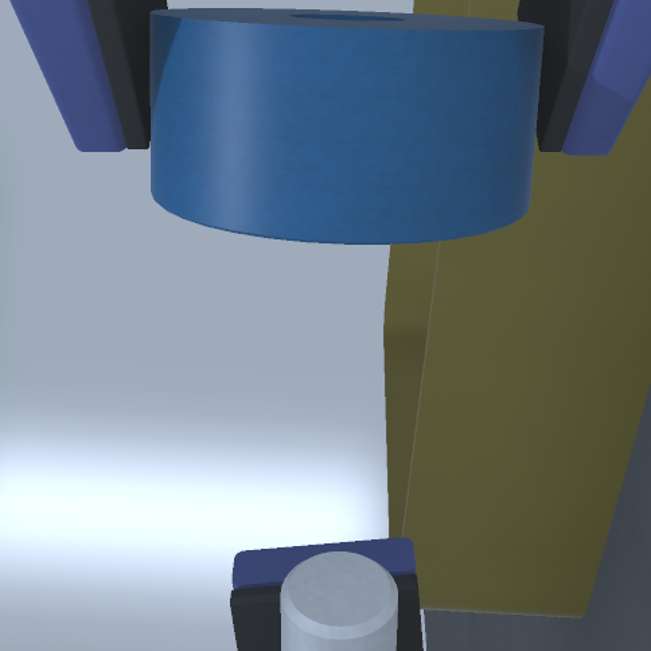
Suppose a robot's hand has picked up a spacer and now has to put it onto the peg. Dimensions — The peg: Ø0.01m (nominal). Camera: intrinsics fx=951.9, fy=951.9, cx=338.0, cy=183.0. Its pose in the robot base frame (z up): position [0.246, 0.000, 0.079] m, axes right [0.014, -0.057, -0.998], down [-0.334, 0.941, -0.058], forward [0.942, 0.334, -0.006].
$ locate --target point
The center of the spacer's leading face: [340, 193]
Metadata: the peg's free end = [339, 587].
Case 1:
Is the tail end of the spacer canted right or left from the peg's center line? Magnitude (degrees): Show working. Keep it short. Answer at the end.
Leading end at [340, 193]
10 mm back along its center line: [344, 88]
If it were straight, that would be at [342, 91]
The difference has a component of 2.4 px right
At about 10.88 px/mm, that's 2.4 / 10.88 = 0.2 mm
Its tail end leans asin(0.2 / 10) = 1° that way, so its leading end points left
So: Right, 1°
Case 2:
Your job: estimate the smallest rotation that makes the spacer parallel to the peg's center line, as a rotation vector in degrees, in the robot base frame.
[-1, 0, -7]
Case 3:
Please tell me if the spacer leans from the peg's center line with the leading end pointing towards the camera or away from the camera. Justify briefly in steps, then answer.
If it were straight, the spacer would be seen about 70° from end-on
It's seen about 77° from end-on
Its tail end leans 77 - 70 = 7° away from the camera, so its leading end points towards the camera
So: Towards
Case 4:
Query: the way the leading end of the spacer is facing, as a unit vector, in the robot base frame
[-0.13, 0.99, -0.02]
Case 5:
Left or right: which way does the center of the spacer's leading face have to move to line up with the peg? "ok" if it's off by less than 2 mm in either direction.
ok
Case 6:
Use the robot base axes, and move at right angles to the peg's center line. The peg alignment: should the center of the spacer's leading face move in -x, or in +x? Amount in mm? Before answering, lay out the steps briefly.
Move right ≈ 0.4 mm, along [0.00, -0.05, -1.00]
Move away from the camera ≈ -20.0 mm, along [1.00, 0.00, 0.00]
x: 0.4 × 0.0 + -20.0 × 1.0 = -20.0 mm
So: -x, 20.0 mm
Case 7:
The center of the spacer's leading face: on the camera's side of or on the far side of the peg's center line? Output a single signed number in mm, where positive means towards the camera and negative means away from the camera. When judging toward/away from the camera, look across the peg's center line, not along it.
-20.0
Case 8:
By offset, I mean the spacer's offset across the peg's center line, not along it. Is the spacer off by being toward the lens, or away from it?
Away from the lens, 20.0 mm.
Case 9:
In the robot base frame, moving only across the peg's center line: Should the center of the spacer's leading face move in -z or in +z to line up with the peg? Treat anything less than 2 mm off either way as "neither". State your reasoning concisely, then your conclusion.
Move right ≈ 0.4 mm, along [0.00, -0.05, -1.00]
Move away from the camera ≈ -20.0 mm, along [1.00, 0.00, 0.00]
z: 0.4 × -1.0 + -20.0 × 0.0 = -0.4 mm
So: neither
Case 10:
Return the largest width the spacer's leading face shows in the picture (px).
377 px
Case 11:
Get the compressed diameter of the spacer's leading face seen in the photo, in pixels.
86 px
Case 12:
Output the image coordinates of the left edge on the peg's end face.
[288, 586]
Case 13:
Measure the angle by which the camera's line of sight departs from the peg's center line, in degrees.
48°
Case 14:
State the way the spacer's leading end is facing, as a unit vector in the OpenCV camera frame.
[-0.04, 0.98, 0.21]
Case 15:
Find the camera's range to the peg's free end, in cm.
8.8 cm
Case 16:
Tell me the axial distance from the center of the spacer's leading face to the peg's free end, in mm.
28.3 mm
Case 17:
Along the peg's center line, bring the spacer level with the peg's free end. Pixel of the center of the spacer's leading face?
[337, 447]
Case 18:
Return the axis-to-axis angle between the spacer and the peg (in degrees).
7°
